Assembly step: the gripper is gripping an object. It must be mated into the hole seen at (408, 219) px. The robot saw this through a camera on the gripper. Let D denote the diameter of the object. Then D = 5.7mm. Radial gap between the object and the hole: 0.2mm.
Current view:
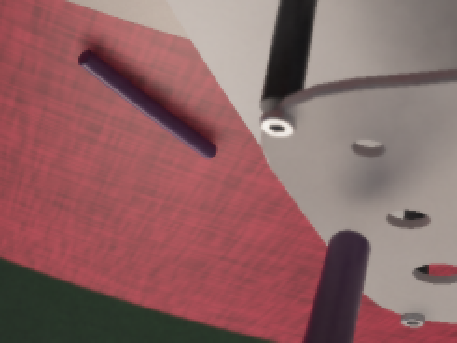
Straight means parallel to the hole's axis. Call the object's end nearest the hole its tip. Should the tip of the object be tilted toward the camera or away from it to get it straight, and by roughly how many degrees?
Toward the camera, 30°
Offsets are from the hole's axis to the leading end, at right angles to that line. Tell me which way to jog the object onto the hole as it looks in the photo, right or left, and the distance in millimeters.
Right, 8 millimeters
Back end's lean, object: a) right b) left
b
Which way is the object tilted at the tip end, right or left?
Right
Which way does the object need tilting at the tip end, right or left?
Left
